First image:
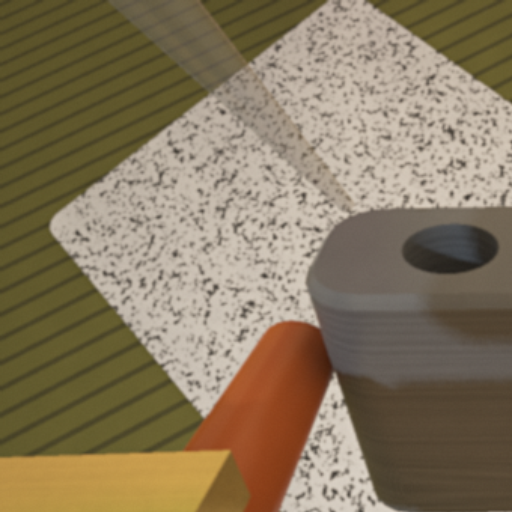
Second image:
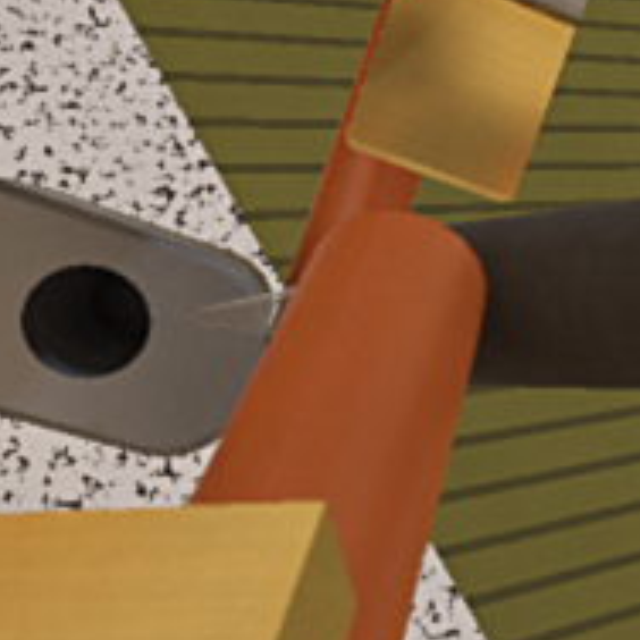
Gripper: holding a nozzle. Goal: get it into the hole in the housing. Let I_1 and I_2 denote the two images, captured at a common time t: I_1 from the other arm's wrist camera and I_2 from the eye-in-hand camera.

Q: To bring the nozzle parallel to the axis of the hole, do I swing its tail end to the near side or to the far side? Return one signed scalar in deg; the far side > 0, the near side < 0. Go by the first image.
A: 10
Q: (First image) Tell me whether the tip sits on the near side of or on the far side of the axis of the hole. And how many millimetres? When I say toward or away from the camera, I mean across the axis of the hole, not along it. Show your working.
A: Tip at (348, 207), hole at (450, 247)
Gap along the axis ≈ 8.1 mm
Pushed straight in, it lands at (362, 268)
Its miss has a component of 11.2 px to the near side
Scale that way ≈ 4.06 px/mm
Offset = 11.2 / 4.06 = 2.8 mm
=> 2.8 mm to the near side
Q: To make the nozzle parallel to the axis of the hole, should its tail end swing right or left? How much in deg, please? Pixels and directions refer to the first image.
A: 28° right
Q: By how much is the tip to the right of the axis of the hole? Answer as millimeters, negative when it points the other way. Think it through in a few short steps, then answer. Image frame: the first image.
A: Tip at (348, 207), hole at (450, 247)
Gap along the axis ≈ 8.1 mm
Pushed straight in, it lands at (362, 268)
Its miss has a component of 90.1 px left
Scale that way ≈ 7.82 px/mm
Offset = 90.1 / 7.82 = 11.5 mm
=> -11.5
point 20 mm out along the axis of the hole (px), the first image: (437, 75)
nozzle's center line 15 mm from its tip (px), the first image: (237, 87)
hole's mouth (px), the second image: (87, 321)
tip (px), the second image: (196, 317)
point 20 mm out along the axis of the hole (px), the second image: (50, 336)
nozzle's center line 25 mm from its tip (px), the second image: (319, 311)
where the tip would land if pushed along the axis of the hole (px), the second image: (202, 313)
